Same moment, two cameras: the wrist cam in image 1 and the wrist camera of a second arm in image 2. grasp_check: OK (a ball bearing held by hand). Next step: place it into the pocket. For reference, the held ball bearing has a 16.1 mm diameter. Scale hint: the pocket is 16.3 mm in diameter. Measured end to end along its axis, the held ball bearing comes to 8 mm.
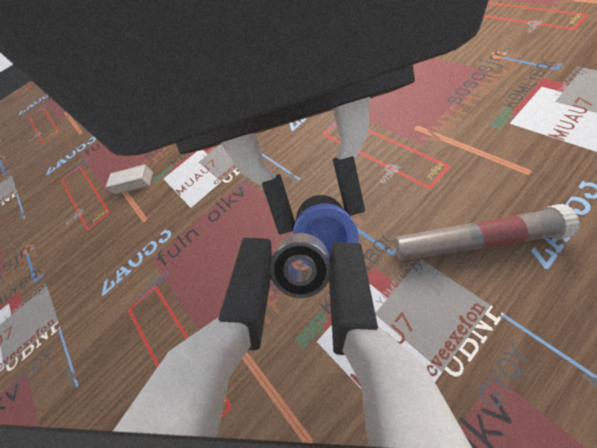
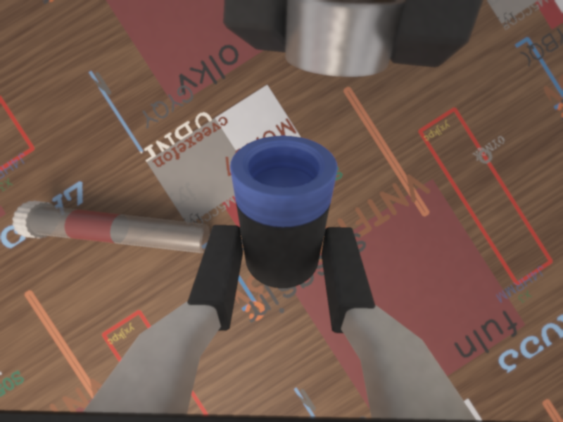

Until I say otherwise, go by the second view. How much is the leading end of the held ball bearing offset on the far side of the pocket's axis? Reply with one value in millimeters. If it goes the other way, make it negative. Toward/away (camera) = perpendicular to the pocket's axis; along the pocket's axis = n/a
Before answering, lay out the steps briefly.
The second view: leading end at [335, 59], pocket at [283, 161]
The first view: leading end at [301, 260], pocket at [325, 240]
Let g be the gap along the axis, d the offset away from the second view's camera, and s the offset to the right in the second view
s ≈ 8.2 mm
In the second view it looks 16.1 mm out along the axis: 0.83 g + 0.56 d - 0.05 s = 16.1
In the first view it looks 4.1 mm out along the axis: 0.29 g + 0.96 d - 0.05 s = 4.1
Solving: g = 21.0 mm, d = -1.6 mm
Final answer: -1.6
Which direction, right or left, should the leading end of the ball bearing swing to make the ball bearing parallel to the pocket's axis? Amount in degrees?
Right, 1°
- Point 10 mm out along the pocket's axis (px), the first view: [327, 248]
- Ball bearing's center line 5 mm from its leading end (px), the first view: [300, 266]
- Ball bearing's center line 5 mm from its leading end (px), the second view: [342, 20]
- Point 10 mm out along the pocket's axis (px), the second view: [284, 118]
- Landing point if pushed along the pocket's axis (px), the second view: [320, 168]
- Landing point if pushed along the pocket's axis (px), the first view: [302, 239]
